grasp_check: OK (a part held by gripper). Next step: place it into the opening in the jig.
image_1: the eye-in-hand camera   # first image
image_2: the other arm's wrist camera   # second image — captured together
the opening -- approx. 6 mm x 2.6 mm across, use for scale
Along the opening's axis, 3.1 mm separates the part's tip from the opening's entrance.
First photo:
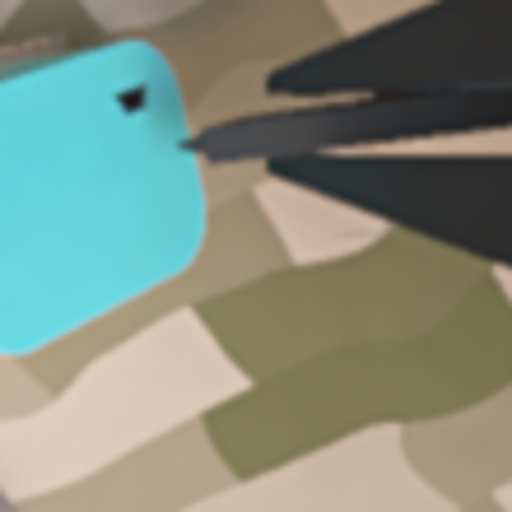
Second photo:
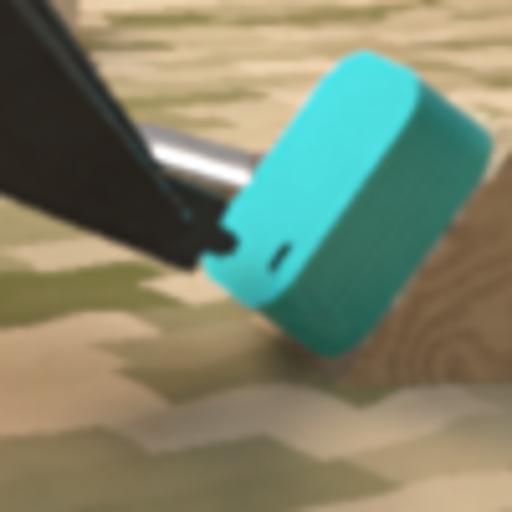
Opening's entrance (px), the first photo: (133, 100)
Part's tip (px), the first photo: (181, 145)
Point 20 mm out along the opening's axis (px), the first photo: (293, 79)
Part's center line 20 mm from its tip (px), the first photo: (362, 121)
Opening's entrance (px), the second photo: (279, 256)
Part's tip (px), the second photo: (236, 247)
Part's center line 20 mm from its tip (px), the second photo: (128, 202)
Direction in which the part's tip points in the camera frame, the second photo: [0.87, 0.35, 0.34]
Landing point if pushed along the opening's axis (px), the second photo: (251, 257)
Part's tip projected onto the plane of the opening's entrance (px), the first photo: (158, 147)
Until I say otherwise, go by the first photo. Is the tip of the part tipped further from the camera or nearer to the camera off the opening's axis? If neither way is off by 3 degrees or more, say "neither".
Nearer
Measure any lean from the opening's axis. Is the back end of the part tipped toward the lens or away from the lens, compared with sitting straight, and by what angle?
Away from the lens, 10°
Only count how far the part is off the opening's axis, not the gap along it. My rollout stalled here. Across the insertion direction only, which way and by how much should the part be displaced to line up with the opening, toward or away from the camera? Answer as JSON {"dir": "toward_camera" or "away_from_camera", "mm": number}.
{"dir": "toward_camera", "mm": 3.6}
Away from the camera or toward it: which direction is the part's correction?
Toward the camera.
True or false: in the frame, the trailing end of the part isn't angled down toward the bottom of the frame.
True
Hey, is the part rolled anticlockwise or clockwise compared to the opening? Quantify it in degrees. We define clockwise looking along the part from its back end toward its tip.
Unclear from this view: somewhere between 35 degrees clockwise and 1 degree anticlockwise. I'd look again from closer, or from another side.
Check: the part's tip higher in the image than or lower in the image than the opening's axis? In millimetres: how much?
5.9 mm lower
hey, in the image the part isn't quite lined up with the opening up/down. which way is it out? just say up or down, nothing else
down
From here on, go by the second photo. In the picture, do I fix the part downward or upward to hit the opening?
Fix it upward in the picture.
